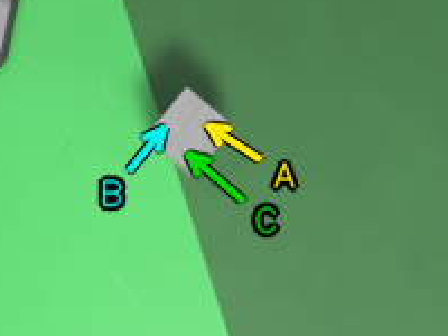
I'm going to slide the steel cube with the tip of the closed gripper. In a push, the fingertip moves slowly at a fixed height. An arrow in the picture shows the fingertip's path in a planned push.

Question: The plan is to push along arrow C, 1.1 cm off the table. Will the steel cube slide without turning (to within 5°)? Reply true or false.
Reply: false
